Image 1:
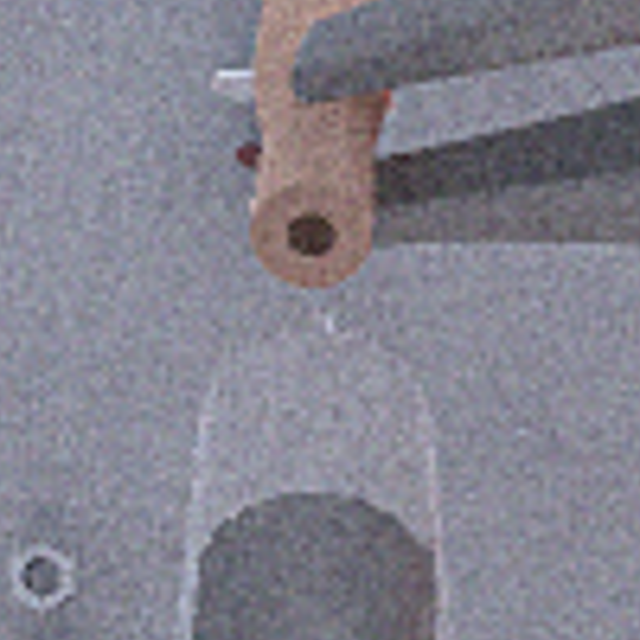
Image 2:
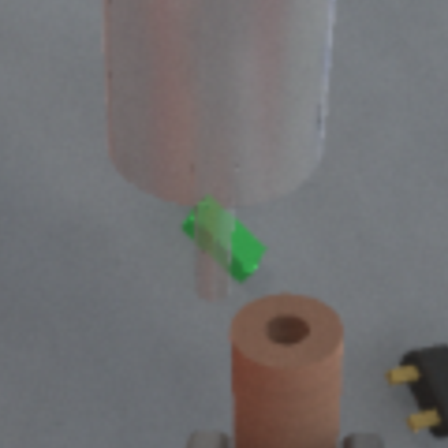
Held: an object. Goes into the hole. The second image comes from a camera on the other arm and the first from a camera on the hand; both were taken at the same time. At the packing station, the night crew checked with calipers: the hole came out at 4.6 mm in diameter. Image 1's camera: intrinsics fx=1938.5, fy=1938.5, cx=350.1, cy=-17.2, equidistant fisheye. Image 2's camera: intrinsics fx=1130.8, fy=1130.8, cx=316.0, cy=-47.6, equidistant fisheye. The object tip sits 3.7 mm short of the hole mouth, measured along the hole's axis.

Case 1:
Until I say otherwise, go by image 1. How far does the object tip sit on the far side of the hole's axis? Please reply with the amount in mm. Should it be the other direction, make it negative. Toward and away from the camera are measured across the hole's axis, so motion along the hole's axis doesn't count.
7.6

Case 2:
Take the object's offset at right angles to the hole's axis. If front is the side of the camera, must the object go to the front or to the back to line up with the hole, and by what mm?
To the front, 7.6 mm.

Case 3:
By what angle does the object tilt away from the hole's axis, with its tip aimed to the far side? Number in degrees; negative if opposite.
3.2

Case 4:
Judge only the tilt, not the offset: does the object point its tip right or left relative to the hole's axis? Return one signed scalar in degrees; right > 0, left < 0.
-1.5

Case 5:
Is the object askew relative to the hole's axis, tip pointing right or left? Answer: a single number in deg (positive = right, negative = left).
-1.5
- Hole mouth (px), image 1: (311, 235)
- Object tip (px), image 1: (316, 325)
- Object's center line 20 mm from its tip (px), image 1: (315, 437)
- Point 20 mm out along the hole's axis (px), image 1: (302, 349)
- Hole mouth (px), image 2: (286, 329)
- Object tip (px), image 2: (212, 290)
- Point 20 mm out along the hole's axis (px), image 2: (287, 168)
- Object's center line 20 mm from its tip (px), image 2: (215, 129)
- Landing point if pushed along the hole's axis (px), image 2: (213, 317)
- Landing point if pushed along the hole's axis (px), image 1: (317, 305)

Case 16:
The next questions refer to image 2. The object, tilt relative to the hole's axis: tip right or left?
Left

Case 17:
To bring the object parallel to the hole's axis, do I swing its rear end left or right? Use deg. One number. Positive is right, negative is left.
-2.4
